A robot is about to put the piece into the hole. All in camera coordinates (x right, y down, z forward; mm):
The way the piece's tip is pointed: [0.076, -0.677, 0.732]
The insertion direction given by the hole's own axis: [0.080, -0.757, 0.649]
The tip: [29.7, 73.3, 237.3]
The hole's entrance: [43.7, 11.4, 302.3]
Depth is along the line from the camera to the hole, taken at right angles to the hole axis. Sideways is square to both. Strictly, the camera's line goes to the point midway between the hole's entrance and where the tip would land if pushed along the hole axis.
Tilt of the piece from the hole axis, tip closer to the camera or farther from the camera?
farther
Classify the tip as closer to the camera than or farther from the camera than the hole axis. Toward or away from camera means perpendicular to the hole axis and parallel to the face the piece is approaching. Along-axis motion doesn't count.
closer
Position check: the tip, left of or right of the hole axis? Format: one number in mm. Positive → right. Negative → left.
-5.8
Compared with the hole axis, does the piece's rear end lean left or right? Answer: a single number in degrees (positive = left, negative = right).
-0.9
